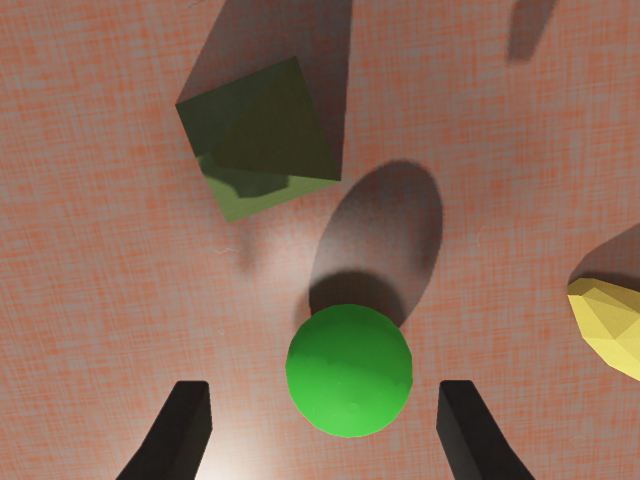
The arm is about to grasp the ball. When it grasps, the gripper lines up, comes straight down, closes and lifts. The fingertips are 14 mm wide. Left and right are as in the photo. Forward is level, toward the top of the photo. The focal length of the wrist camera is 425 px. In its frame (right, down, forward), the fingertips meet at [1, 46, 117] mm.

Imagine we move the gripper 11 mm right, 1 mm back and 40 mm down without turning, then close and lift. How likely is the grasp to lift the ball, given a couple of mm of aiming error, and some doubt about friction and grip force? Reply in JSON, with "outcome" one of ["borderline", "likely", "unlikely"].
{"outcome": "borderline"}

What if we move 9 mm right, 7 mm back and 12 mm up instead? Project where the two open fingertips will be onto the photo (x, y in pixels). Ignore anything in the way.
[238, 462] and [485, 462]

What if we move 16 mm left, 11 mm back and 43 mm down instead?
[198, 358] and [362, 357]

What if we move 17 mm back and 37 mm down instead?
[239, 380] and [407, 379]

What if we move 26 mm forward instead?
[204, 318] and [444, 317]

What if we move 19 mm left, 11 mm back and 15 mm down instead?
[165, 406] and [362, 405]

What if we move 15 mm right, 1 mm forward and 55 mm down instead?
[284, 314] and [440, 313]
